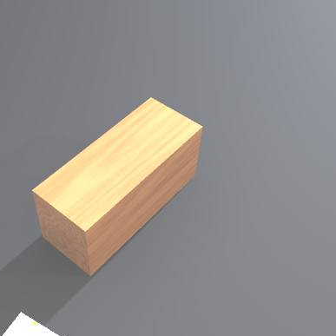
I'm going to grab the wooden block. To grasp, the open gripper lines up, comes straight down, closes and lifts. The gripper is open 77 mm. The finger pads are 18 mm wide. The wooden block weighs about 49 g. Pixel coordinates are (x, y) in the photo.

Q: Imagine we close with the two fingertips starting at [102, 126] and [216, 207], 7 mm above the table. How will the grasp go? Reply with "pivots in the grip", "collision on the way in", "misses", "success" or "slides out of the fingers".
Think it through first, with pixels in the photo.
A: Way in: clear.
The fingers overlap it by 27 mm from their tips.
Width at the pads: 31 mm
Once gripped, the pads press on it head-on.
Weight: about 49 g
Center of mass: [122, 181], 26 mm horizontally from the middle of where it's gripped
The pads can hold that.
Answer: success
